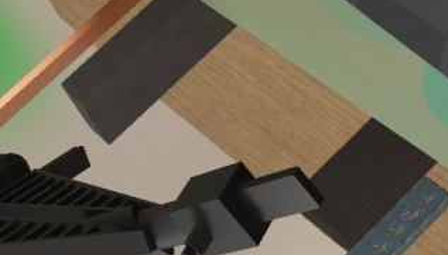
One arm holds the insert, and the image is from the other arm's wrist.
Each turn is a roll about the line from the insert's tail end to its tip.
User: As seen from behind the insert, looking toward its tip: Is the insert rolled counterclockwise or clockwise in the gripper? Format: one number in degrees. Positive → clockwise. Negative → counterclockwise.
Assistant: 16
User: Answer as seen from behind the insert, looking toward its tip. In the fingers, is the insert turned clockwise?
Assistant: yes
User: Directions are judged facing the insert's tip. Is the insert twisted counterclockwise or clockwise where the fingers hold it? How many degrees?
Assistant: counterclockwise, 16 degrees
